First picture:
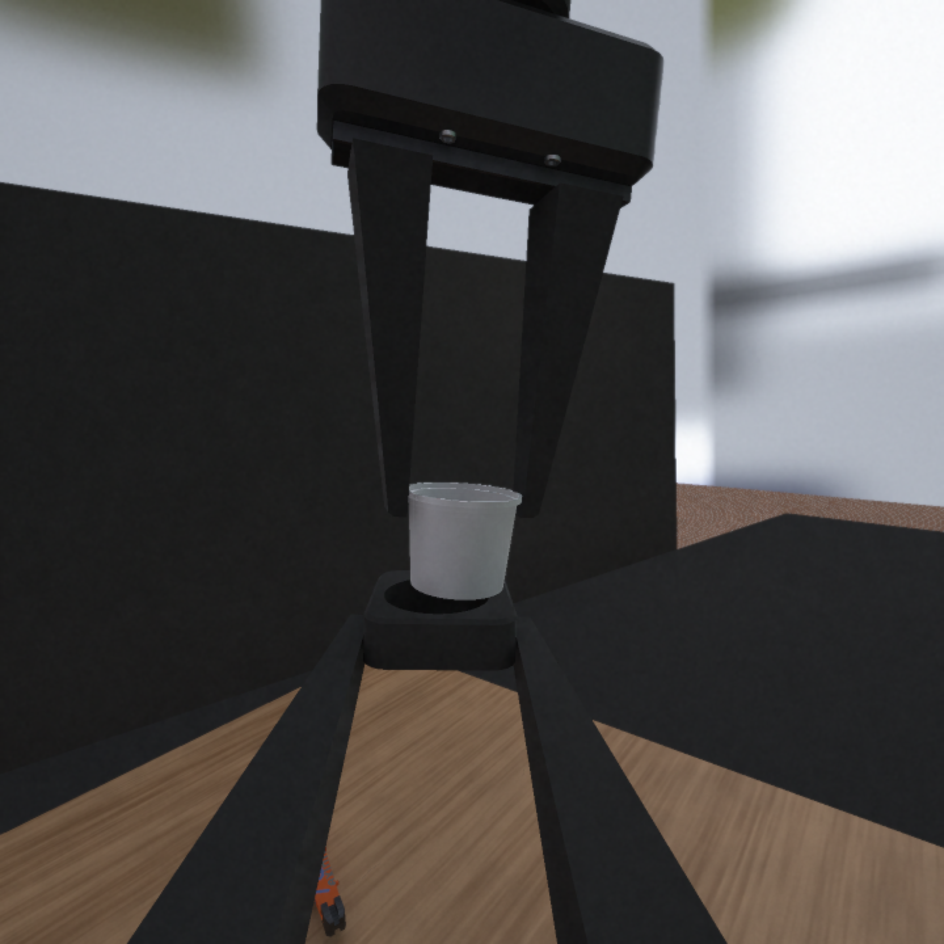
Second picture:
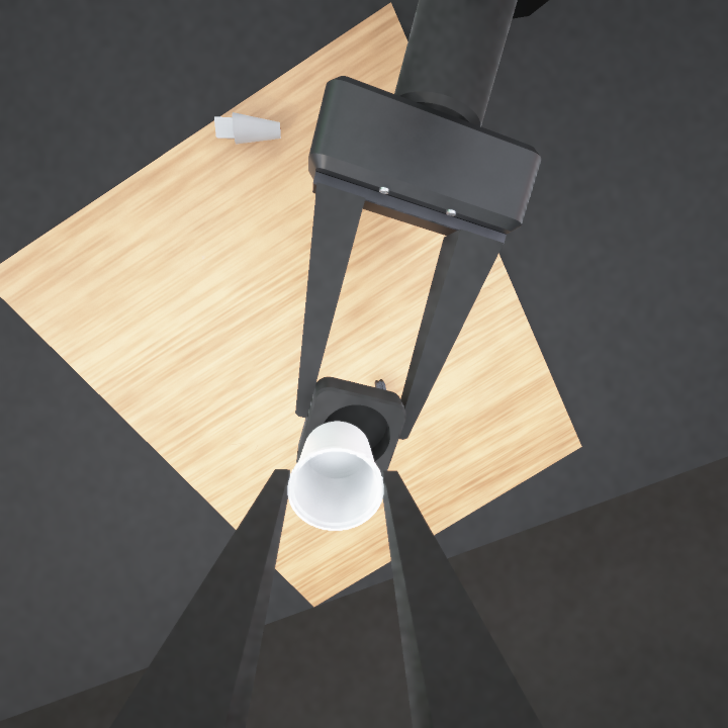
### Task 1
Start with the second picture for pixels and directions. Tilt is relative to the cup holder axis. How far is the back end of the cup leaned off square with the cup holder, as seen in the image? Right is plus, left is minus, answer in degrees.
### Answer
-2°

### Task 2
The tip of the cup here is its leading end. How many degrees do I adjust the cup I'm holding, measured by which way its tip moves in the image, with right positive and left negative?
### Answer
-2°

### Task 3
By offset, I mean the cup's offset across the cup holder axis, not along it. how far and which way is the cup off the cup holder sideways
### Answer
10 mm left

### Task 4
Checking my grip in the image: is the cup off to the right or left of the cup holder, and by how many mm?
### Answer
Left, 10 mm

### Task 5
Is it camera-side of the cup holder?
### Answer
No.
